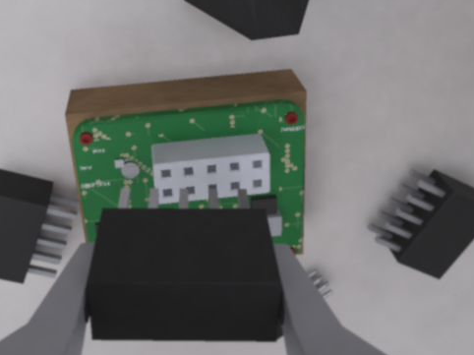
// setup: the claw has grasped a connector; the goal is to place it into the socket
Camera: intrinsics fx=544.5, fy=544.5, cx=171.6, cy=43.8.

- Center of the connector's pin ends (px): (183, 204)
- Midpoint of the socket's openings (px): (212, 179)
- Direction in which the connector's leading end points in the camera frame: [0.02, -0.37, 0.93]
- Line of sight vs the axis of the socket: 36 degrees
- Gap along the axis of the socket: 34.4 mm
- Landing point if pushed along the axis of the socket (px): (174, 139)
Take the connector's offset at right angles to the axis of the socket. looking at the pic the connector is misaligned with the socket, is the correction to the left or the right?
to the right
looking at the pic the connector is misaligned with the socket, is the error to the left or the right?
to the left
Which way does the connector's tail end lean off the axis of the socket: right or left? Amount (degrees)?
Left, 5 degrees
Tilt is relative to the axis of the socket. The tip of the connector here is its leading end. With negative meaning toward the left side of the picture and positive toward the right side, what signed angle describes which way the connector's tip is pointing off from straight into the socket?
+5°
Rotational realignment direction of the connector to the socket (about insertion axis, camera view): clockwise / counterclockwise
counterclockwise
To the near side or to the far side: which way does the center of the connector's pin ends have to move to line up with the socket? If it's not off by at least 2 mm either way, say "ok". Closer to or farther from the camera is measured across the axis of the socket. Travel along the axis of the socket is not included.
Far side
